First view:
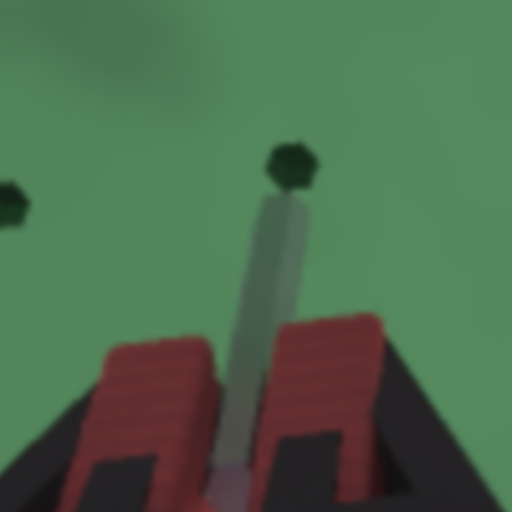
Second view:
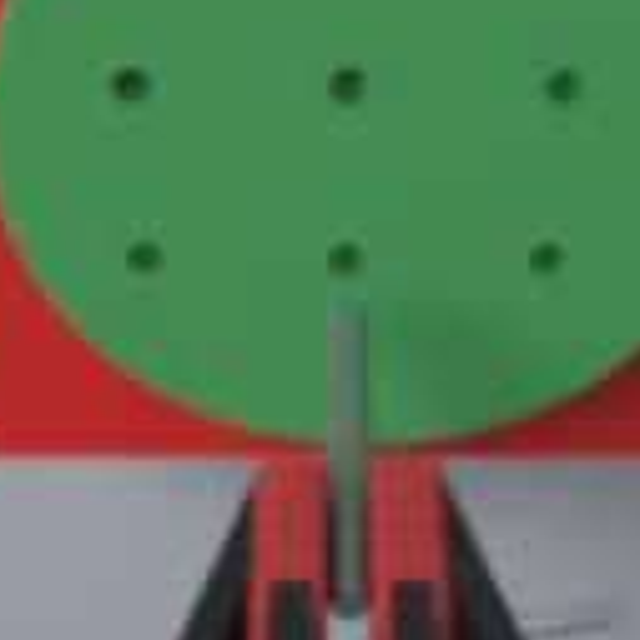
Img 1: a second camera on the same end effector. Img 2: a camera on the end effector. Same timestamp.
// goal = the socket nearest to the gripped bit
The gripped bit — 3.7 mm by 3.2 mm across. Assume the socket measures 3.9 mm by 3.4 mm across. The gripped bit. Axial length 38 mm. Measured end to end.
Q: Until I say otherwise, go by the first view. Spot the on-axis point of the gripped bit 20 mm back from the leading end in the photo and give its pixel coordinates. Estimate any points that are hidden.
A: (260, 342)
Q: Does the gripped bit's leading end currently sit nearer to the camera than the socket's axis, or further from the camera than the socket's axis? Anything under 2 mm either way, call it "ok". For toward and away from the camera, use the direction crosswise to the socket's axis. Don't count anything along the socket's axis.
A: ok
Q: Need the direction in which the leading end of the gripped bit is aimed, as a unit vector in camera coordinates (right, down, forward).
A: [0.00, -0.32, 0.95]
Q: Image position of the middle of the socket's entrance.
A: (292, 166)
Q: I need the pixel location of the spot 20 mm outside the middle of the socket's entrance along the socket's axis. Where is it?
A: (271, 285)
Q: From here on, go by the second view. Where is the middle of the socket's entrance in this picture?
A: (347, 259)
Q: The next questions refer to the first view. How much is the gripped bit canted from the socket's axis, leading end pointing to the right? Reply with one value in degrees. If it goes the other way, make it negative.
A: 0
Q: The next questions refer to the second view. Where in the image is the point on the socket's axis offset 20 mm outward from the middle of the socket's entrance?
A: (348, 388)
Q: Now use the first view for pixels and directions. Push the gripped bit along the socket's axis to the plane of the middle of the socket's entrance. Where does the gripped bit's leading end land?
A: (292, 166)
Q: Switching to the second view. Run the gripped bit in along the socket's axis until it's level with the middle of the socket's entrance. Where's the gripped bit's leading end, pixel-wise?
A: (347, 260)
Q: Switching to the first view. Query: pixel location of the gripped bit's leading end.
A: (283, 214)
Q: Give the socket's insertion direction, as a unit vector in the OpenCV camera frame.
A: [0.00, -0.32, 0.95]
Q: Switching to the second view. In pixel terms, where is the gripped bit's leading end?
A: (347, 313)
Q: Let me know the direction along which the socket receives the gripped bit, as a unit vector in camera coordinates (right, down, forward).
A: [0.00, -0.68, 0.73]
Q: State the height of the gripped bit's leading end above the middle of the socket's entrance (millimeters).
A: 8.6 mm
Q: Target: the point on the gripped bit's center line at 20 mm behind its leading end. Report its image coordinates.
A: (348, 453)
